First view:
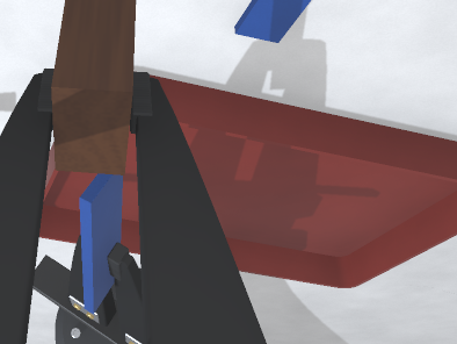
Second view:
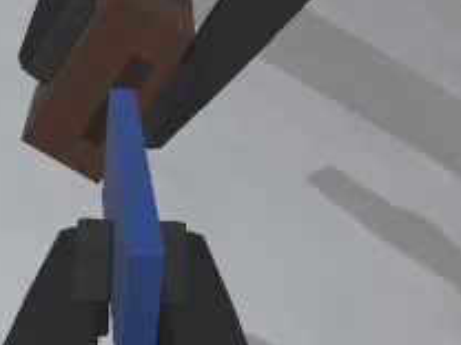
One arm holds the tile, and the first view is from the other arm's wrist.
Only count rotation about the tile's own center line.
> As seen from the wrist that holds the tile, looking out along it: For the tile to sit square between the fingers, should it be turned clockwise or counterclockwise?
Counterclockwise
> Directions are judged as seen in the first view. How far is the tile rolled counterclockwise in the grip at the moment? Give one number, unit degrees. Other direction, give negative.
+2
